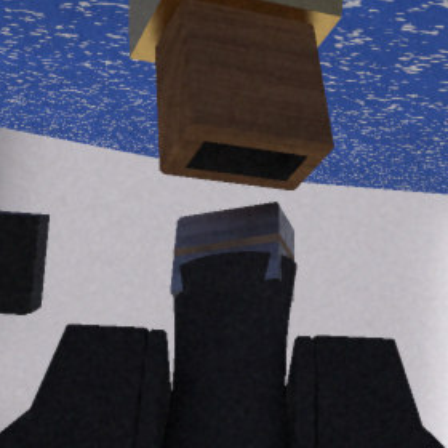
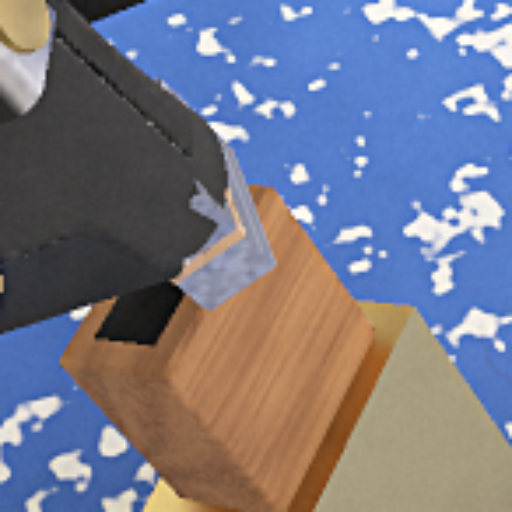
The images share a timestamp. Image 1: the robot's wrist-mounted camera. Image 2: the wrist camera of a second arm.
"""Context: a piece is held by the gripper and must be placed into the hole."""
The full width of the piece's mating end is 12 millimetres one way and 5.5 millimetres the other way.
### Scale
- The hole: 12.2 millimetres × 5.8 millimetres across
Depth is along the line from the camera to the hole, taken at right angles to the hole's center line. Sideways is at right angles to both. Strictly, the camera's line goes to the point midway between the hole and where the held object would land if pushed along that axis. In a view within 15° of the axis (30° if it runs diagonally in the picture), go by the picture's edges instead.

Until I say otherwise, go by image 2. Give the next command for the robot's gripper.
Tilt the piece's tail end 8 degrees to the right and 3 degrees further from the camera, pivoting on its tip. Twist it 43 degrees clockwise, as seen from its tail end. Move the piece 5 mm to the left and 5 mm further from the camera. Then push it straight in.
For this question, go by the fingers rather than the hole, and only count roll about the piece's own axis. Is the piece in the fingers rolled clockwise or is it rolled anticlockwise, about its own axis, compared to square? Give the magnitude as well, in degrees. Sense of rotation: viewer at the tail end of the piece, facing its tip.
anticlockwise, 21 degrees
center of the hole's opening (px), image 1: [247, 162]
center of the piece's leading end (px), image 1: [236, 221]
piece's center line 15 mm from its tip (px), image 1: [229, 350]
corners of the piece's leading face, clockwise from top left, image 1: [180, 216], [277, 201], [291, 225], [197, 239]
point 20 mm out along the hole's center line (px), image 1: [265, 343]
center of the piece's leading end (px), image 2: [224, 230]
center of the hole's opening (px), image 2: [165, 271]
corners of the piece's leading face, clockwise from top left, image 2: [174, 197], [235, 155], [277, 265], [212, 310]
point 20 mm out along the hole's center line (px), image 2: [10, 77]
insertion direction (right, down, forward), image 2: [0.44, 0.70, 0.57]
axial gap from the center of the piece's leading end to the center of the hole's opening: 4 mm
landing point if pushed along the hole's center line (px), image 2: [249, 263]
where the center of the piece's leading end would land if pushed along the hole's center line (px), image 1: [233, 192]
